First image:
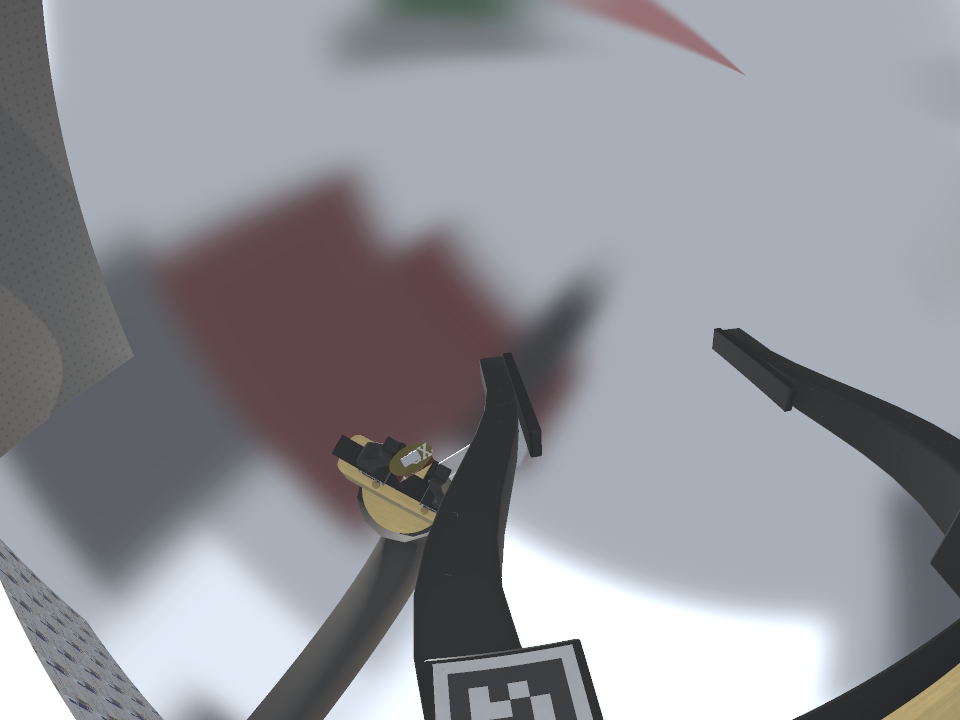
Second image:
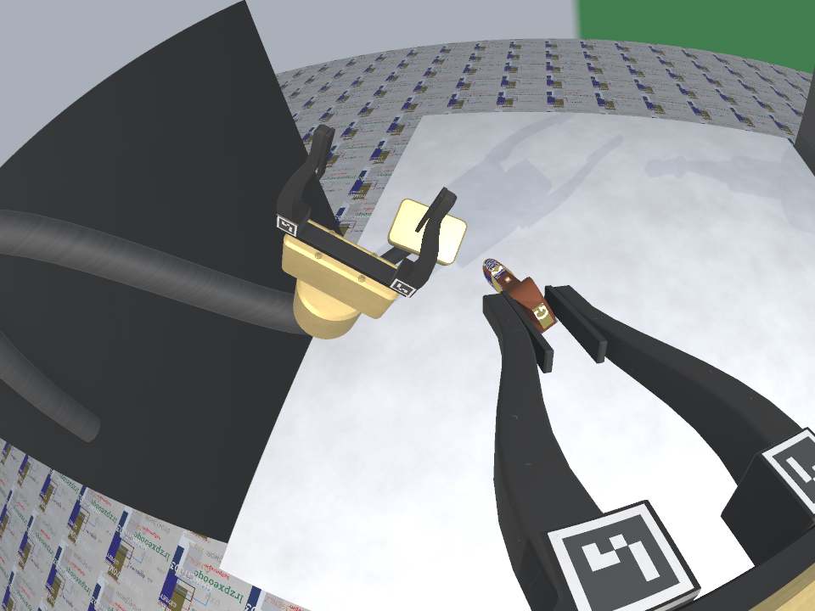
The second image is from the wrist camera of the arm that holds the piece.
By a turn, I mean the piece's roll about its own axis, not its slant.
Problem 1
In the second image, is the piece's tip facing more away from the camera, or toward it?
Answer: Away

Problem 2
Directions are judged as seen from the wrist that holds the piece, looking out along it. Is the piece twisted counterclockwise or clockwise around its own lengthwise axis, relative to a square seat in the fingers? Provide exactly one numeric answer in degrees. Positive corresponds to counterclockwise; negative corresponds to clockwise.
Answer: +31

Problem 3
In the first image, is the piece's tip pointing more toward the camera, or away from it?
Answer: Toward

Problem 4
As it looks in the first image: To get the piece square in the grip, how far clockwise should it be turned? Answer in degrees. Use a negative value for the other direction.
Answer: -31

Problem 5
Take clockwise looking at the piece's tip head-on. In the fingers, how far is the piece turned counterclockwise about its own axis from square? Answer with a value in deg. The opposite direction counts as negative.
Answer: -31
